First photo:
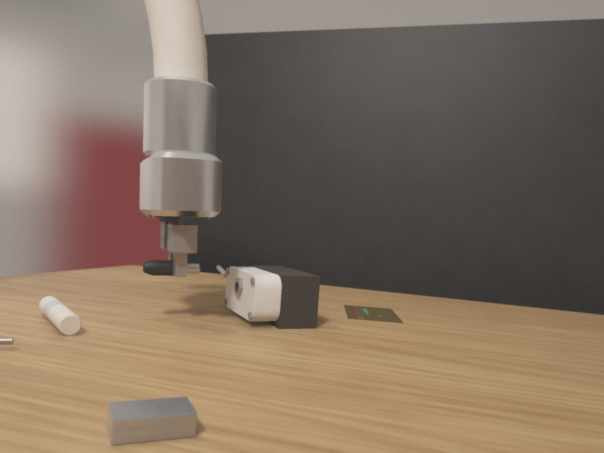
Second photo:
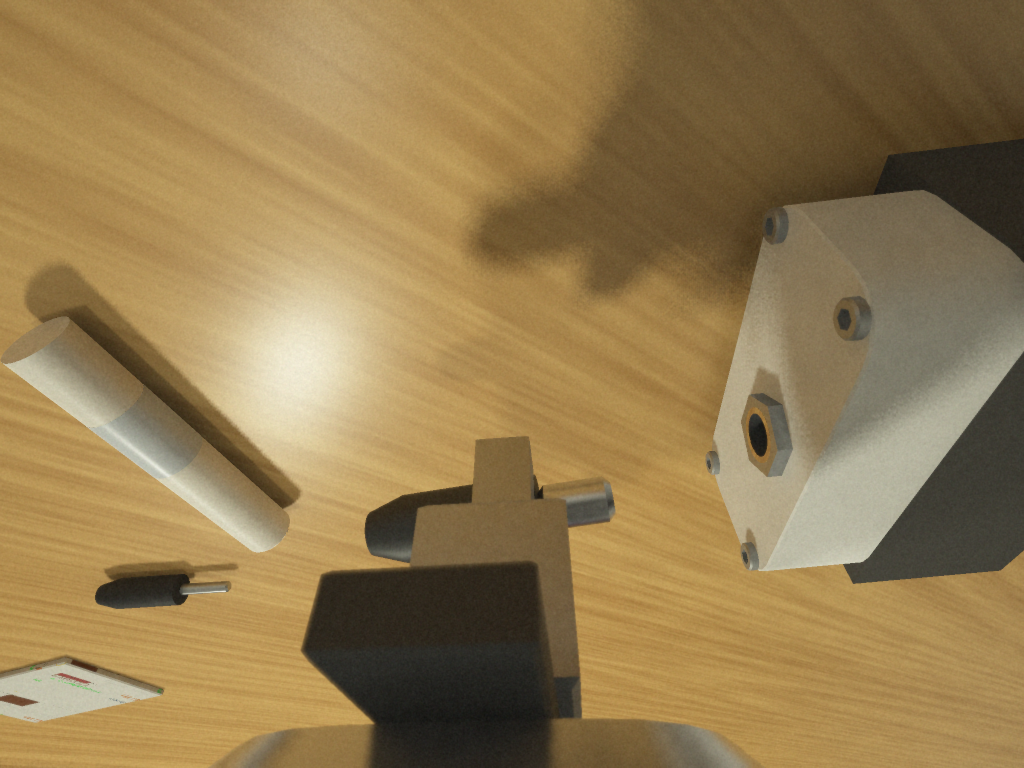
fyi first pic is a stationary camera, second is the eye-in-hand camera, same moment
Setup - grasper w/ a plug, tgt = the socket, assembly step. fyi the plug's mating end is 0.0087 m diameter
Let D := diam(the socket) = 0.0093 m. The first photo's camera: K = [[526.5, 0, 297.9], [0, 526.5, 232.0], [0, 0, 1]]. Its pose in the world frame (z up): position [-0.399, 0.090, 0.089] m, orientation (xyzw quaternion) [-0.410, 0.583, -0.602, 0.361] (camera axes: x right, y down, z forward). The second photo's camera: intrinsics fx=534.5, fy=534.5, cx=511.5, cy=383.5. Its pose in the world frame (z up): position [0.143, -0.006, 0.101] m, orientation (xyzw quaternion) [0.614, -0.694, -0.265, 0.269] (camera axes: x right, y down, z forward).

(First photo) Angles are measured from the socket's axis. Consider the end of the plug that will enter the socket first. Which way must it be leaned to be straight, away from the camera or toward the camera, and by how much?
Toward the camera, 5.0°
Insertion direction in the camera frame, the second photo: [0.99, -0.11, -0.04]
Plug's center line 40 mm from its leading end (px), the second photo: (410, 528)
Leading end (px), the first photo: (199, 268)
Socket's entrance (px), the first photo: (236, 286)
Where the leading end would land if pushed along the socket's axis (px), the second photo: (792, 480)

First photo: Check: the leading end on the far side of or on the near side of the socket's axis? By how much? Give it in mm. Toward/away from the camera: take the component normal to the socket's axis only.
Far side, 2.6 mm
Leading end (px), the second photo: (612, 497)
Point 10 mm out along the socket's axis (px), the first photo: (225, 286)
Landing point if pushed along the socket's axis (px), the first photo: (236, 269)
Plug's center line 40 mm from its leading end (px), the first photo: (153, 267)
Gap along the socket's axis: 33.8 mm
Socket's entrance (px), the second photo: (757, 434)
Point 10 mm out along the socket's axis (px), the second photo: (710, 439)

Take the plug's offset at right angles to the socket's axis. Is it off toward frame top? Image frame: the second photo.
No

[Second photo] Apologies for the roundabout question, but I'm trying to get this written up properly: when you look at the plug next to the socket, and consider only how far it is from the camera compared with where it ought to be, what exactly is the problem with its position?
It's too close to the camera

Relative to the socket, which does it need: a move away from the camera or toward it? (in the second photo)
away
